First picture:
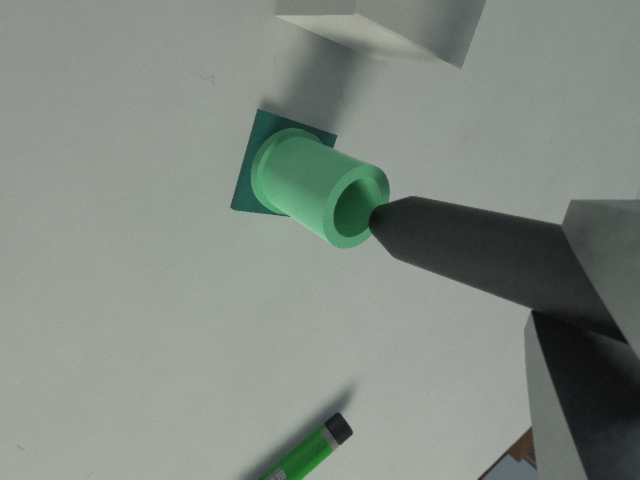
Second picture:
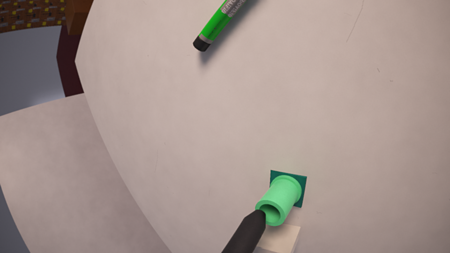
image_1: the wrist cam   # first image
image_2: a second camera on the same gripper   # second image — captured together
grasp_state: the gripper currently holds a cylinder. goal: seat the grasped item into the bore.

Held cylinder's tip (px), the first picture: x=380, y=220
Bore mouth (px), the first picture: x=358, y=208
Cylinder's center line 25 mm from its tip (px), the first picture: x=451, y=240
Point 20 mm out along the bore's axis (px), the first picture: x=409, y=235
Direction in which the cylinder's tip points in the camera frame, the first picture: [-0.60, -0.24, 0.77]
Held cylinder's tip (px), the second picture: x=260, y=213
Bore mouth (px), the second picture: x=269, y=213
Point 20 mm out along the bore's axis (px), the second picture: x=257, y=229
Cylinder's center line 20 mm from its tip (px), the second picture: x=249, y=233
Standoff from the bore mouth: 4.8 mm
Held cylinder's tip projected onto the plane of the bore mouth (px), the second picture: x=262, y=210
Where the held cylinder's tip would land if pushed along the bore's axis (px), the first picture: x=369, y=214
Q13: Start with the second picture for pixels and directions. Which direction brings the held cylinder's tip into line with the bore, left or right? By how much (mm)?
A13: Right, 6.0 mm
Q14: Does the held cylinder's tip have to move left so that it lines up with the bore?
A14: No
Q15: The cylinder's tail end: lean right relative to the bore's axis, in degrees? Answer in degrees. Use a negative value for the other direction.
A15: 8.0
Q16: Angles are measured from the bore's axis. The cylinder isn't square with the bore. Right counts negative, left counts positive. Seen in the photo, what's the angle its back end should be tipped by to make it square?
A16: 8.0°
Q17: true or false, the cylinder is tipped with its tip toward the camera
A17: true
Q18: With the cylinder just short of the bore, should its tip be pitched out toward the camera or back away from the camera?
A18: Back away from the camera
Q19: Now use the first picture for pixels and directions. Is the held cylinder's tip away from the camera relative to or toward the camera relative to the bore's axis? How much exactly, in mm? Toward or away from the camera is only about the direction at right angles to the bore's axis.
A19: Away, 6.1 mm
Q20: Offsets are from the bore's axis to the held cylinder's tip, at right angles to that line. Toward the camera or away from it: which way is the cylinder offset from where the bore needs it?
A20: Away
